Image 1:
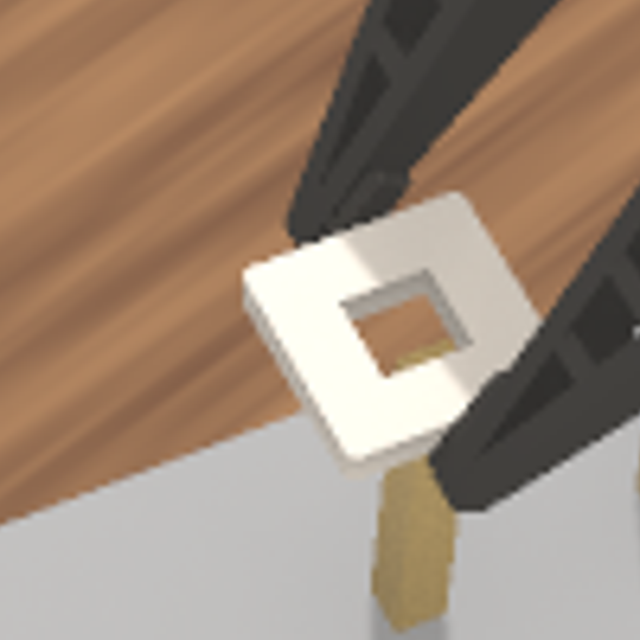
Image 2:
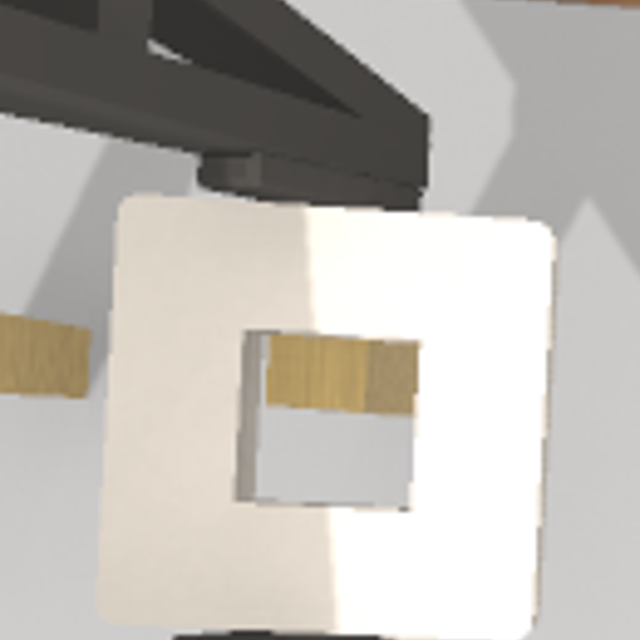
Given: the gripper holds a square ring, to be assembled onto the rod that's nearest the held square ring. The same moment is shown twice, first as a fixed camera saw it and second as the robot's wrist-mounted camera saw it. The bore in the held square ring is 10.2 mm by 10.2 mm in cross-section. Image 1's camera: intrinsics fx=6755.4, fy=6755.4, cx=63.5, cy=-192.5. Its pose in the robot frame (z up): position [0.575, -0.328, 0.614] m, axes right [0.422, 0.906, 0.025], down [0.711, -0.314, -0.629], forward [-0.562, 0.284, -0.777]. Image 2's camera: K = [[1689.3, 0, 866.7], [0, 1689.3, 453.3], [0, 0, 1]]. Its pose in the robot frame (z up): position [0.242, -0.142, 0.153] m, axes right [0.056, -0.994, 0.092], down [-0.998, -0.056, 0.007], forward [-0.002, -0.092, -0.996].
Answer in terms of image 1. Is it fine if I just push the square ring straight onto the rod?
No. Move the square ring 0.35 cm right and 0.22 cm towards the camera. Then guide it straight on.
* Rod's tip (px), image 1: (435, 370)
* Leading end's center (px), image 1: (403, 348)
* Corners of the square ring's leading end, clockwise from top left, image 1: (237, 296), (457, 215), (570, 400), (347, 486)
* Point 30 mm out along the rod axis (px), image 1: (456, 198)
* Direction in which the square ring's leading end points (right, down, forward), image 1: [-0.03, 0.63, 0.78]
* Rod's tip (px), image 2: (317, 359)
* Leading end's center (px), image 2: (344, 421)
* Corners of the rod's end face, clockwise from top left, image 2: (270, 308), (369, 314), (364, 411), (264, 405)
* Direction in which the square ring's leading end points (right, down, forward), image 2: [-0.09, -0.01, 1.00]
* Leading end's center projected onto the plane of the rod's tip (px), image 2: (344, 421)
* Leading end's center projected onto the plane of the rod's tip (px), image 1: (403, 349)
